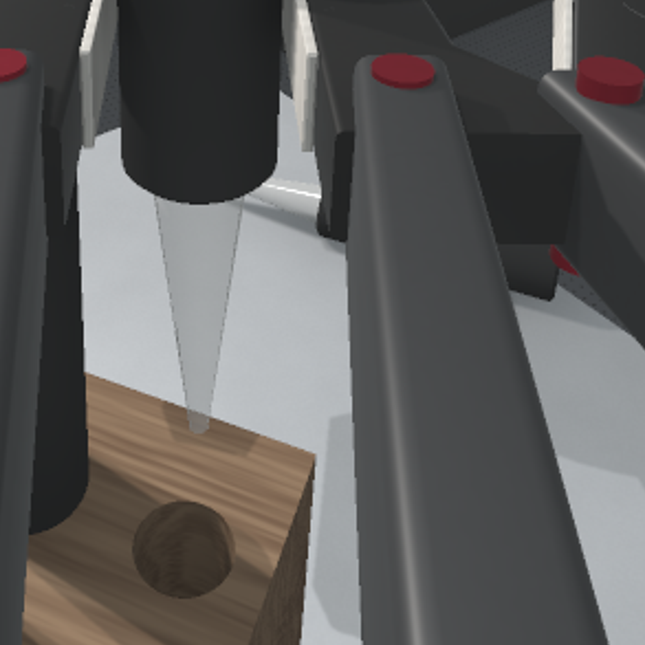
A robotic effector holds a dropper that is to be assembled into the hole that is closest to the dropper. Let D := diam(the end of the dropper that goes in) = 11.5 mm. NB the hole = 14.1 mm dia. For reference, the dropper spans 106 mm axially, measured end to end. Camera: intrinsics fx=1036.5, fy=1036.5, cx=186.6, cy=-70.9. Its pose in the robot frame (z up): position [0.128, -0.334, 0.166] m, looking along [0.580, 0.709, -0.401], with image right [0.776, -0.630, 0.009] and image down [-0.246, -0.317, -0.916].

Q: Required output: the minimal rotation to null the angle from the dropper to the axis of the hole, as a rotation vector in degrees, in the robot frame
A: [3, -2, 0]

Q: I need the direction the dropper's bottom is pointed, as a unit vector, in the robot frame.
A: [-0.03, -0.05, -1.00]

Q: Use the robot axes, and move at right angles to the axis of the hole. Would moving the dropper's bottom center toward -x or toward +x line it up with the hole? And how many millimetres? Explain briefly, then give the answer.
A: Move to the right ≈ -1.7 mm, along [0.77, -0.64, 0.00]
Move away from the viewer ≈ 0.4 mm, along [0.64, 0.77, 0.00]
x: -1.7 × 0.77 + 0.4 × 0.64 = -1.1 mm
=> 1.1 mm -x

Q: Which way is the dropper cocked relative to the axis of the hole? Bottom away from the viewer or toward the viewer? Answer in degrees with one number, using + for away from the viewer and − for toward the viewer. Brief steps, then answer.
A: If it were straight, the dropper would be seen about 41° from end-on
It's seen about 44° from end-on
Its rear end leans 44 - 41 = 3° away from the viewer, so its bottom points toward the viewer
=> -3

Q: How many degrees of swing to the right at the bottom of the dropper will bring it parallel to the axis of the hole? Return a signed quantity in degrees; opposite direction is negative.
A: -1

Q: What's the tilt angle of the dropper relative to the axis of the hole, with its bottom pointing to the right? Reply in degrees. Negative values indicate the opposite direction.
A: 1

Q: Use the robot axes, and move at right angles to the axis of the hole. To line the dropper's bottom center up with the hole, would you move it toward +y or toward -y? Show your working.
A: Move to the right ≈ -1.7 mm, along [0.77, -0.64, 0.00]
Move away from the viewer ≈ 0.4 mm, along [0.64, 0.77, 0.00]
y: -1.7 × -0.64 + 0.4 × 0.77 = 1.4 mm
=> +y

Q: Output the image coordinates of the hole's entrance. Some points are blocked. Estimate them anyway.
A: (184, 547)

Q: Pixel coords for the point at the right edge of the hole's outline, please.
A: (235, 548)

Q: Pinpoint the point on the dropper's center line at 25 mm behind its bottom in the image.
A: (199, 264)

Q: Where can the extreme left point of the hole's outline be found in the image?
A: (132, 546)

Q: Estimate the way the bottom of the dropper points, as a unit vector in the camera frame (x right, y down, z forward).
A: [0.00, 0.94, 0.34]

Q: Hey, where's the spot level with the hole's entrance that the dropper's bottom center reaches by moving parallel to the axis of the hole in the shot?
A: (196, 550)
